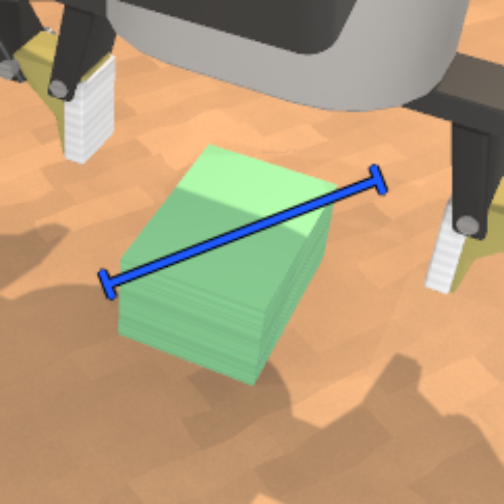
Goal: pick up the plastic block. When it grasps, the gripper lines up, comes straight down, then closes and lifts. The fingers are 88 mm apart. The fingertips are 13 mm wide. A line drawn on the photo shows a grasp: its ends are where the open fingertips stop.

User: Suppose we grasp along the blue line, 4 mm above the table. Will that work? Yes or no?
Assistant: No
